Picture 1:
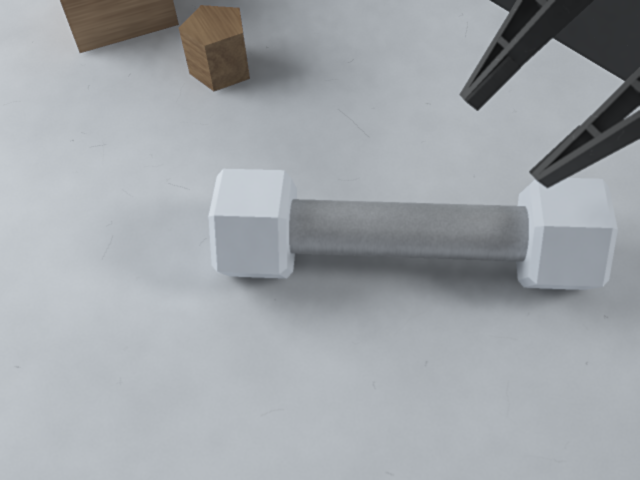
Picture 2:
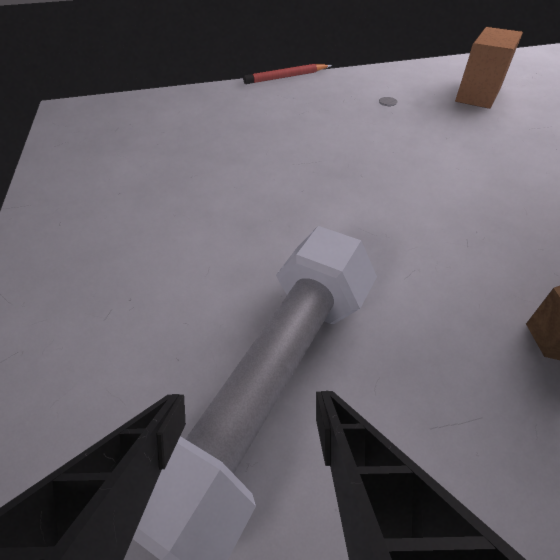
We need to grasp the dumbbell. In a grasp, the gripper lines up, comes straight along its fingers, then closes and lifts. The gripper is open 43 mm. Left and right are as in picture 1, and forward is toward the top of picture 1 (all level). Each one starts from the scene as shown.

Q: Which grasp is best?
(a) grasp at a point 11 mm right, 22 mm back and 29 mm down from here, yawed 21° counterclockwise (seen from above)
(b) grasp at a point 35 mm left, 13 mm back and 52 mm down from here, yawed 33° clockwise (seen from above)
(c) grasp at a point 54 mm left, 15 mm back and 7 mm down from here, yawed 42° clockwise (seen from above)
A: (b)
